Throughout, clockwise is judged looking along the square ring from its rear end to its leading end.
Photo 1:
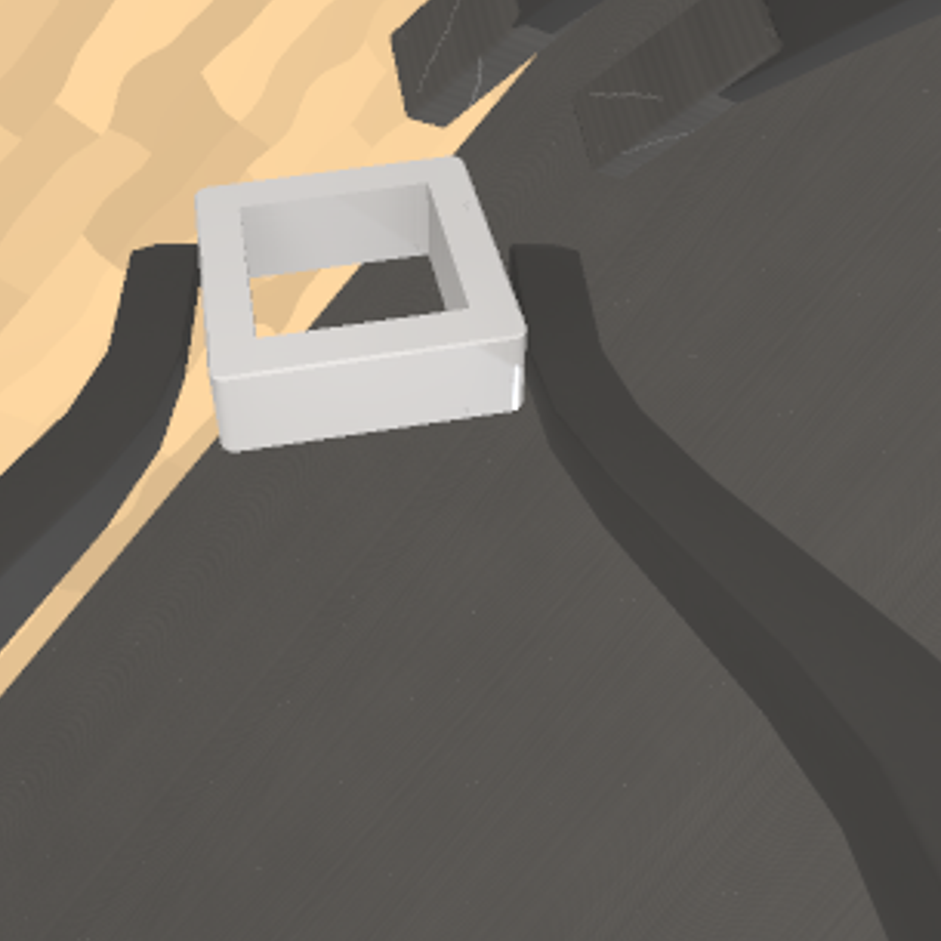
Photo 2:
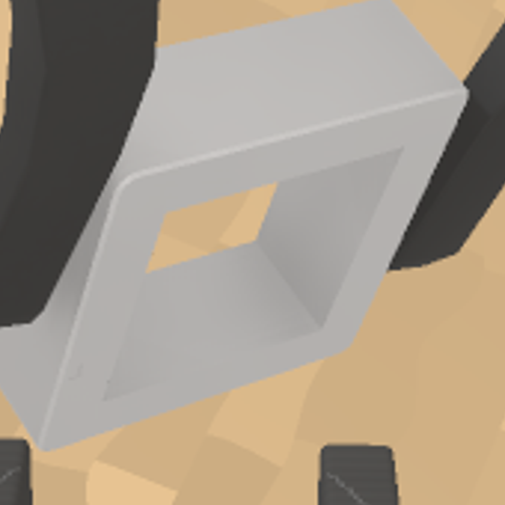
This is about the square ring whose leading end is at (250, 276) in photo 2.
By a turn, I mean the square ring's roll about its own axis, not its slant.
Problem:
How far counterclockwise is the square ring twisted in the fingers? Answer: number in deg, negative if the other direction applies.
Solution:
-9
